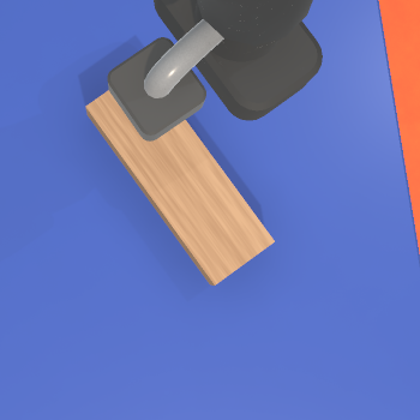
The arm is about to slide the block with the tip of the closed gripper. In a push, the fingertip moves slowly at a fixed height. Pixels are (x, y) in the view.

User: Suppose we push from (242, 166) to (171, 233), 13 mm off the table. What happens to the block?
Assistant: It slides, and turns clockwise by about 35° (seen from above).
